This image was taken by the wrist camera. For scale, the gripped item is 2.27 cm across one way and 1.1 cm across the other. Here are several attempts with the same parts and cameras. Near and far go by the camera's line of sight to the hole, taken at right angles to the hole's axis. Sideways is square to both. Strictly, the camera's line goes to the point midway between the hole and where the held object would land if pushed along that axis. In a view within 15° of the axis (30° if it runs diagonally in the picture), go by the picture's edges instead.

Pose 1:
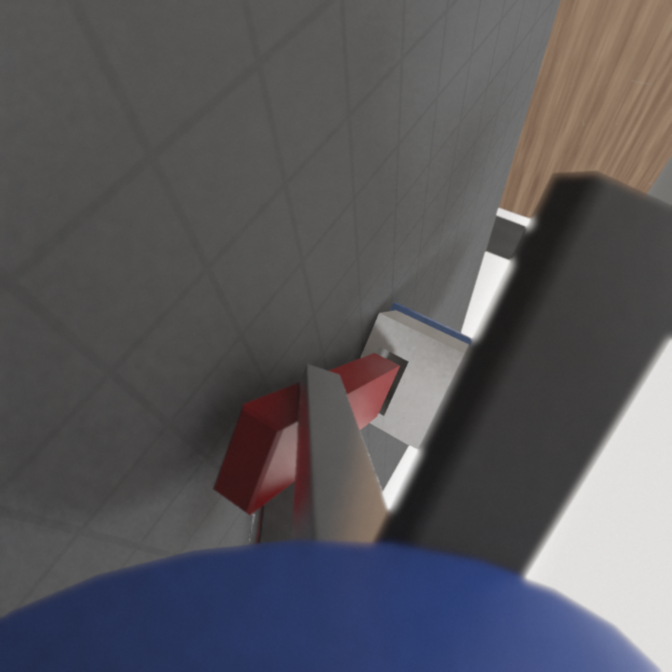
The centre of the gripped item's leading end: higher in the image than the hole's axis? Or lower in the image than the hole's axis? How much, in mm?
0.0 mm
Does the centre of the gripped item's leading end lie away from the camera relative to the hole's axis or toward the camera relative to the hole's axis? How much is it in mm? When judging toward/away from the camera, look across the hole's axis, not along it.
0.0 mm
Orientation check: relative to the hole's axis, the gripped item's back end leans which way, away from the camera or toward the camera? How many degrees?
0°
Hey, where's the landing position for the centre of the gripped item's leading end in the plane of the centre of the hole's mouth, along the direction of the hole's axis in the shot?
[381, 381]
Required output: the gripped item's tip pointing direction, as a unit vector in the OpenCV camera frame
[0.41, -0.10, 0.91]

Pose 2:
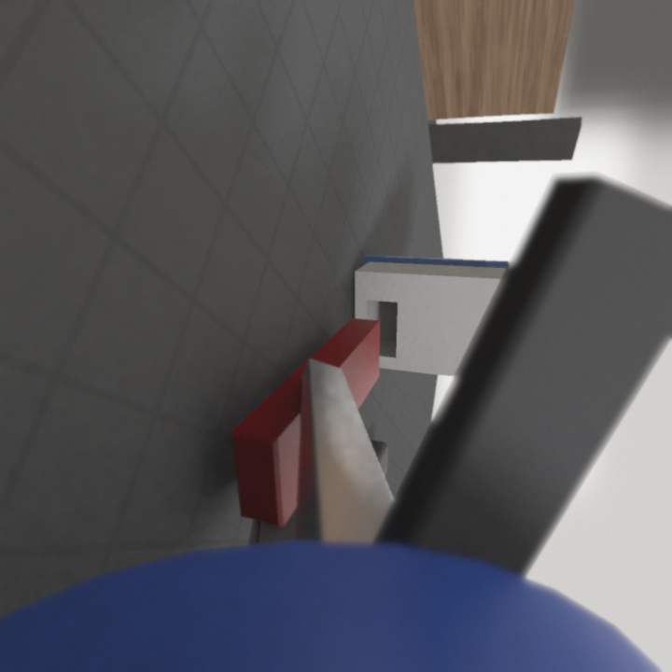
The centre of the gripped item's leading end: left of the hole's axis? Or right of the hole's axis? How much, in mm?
0.0 mm
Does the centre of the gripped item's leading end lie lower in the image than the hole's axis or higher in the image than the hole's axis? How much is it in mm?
0.6 mm higher
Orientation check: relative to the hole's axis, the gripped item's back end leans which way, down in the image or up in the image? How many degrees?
0°
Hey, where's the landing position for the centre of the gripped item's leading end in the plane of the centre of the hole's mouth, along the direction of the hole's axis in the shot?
[381, 327]
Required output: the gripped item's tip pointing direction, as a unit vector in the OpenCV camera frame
[0.33, -0.32, 0.89]
